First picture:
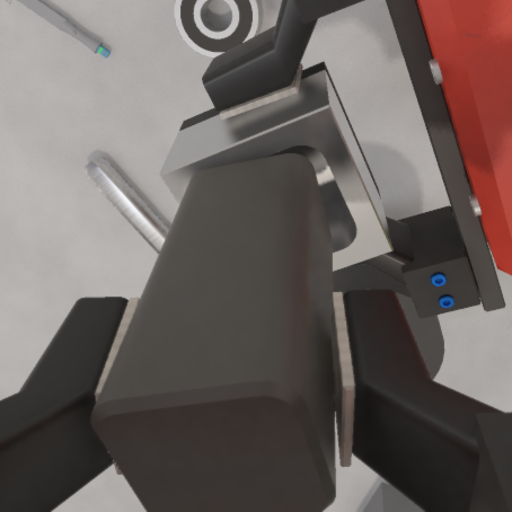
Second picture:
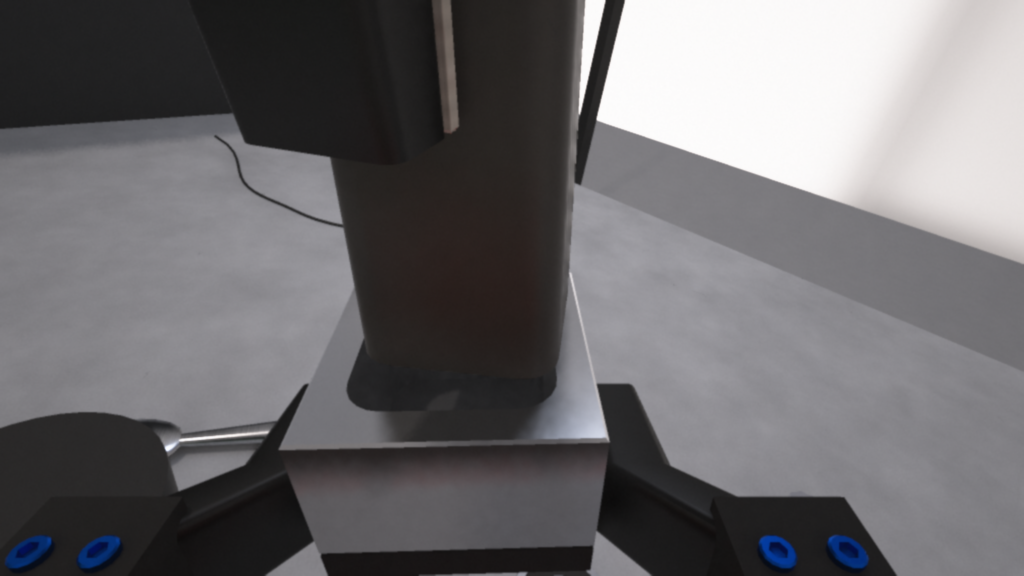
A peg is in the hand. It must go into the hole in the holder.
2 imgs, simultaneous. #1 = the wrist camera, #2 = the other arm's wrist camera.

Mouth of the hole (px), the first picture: (281, 214)
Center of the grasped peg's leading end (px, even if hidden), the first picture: (262, 212)
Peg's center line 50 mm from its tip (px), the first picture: (228, 407)
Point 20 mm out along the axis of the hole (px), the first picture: (278, 271)
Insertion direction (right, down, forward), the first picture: [0.00, -0.49, 0.87]
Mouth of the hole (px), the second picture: (457, 339)
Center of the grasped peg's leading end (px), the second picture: (476, 321)
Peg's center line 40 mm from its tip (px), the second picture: (462, 32)
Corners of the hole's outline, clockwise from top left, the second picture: (381, 289), (544, 287), (561, 407), (336, 412)
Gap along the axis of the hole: 1.1 mm
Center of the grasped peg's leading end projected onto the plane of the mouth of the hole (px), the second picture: (476, 326)
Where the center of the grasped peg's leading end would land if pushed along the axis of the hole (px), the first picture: (263, 210)
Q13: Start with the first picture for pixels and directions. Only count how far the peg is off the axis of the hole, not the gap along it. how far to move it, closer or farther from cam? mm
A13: farther, 0.9 mm
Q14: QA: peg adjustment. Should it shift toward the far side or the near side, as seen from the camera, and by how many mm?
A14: Far side, 0.9 mm
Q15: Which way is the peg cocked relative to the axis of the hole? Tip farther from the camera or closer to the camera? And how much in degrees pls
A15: Closer, 1 deg
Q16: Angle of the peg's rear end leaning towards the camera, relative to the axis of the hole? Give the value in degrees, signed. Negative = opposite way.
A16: -1
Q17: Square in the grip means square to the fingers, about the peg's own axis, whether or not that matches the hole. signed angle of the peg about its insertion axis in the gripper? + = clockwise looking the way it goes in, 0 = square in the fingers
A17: -12°
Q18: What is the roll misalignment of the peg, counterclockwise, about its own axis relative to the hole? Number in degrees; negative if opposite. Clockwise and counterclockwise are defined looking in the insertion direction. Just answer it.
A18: -11
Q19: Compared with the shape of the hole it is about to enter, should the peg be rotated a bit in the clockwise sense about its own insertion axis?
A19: No
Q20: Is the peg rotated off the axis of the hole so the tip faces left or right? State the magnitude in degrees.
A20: Right, 2 deg
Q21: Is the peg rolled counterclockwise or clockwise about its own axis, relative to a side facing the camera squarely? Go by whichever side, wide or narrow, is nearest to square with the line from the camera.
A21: Counterclockwise
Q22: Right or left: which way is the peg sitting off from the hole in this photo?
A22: left
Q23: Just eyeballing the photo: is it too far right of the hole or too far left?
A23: It's too far left.
